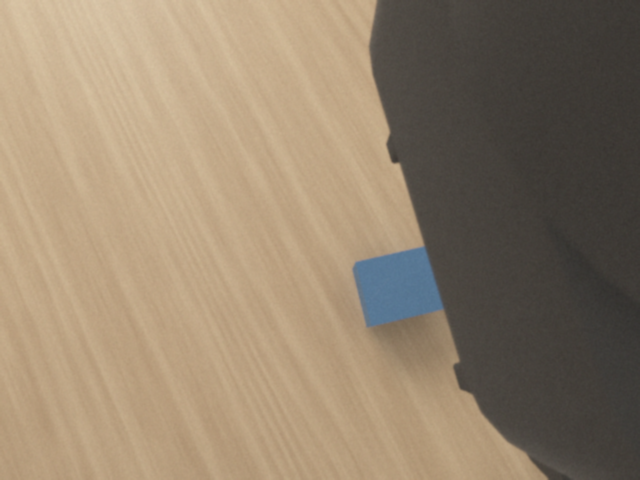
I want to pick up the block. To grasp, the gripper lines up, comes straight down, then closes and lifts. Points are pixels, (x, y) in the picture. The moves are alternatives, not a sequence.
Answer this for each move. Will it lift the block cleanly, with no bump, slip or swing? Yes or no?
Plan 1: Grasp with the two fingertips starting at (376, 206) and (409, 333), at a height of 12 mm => Yes
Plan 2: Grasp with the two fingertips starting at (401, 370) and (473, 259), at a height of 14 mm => No
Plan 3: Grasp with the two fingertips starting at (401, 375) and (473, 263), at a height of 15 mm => No
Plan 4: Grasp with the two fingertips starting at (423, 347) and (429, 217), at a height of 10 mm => Yes
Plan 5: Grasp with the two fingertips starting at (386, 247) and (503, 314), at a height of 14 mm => No
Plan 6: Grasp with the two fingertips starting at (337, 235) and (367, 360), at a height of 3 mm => Yes
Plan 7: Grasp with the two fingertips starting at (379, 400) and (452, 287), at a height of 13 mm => No
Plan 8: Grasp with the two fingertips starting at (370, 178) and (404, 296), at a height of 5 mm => No
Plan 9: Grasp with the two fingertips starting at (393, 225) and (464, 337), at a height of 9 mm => Yes
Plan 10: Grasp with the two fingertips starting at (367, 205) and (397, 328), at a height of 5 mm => Yes
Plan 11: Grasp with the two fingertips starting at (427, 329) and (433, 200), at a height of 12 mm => Yes
